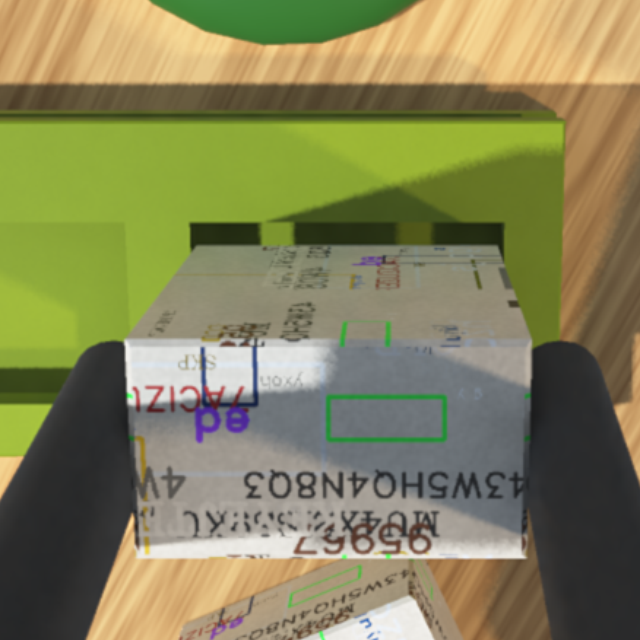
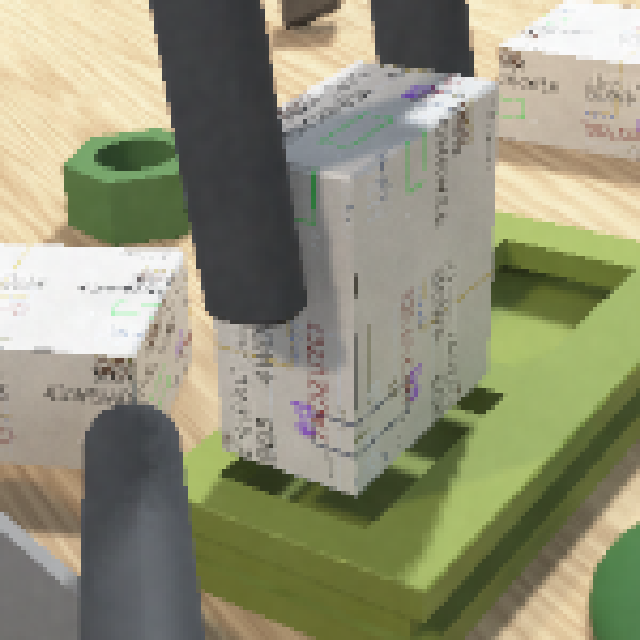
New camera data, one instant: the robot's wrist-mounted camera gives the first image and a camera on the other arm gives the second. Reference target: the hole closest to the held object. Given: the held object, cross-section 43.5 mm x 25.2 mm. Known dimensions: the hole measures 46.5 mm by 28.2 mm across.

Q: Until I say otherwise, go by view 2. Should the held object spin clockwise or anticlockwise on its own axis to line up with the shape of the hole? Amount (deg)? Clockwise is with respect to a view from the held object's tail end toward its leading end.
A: 0°

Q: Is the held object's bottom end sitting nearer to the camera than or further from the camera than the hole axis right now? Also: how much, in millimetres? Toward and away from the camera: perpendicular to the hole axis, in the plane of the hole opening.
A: Further, 0.5 mm

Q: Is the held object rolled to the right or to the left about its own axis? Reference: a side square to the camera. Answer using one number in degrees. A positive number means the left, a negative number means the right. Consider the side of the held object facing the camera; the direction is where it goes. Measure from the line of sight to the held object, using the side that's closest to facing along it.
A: 31

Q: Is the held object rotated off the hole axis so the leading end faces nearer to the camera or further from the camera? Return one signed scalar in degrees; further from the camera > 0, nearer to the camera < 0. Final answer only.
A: 0

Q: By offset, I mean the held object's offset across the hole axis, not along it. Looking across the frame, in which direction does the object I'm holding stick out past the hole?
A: To the left.

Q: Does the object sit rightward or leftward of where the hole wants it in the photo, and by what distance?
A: Leftward, 1.1 mm
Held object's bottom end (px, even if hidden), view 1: (347, 328)
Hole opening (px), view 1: (347, 314)
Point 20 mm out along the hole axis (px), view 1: (342, 350)
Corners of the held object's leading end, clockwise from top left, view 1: (202, 249), (492, 249), (489, 405), (207, 405)
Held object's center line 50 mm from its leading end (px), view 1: (330, 442)
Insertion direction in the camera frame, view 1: [0.00, -0.22, 0.97]
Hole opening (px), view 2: (365, 433)
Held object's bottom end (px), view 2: (358, 413)
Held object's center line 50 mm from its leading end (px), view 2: (355, 134)
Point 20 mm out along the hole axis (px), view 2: (364, 329)
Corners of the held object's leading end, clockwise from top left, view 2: (227, 451), (362, 343), (482, 377), (354, 496)
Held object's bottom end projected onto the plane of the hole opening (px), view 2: (358, 431)
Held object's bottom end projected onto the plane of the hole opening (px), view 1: (348, 322)
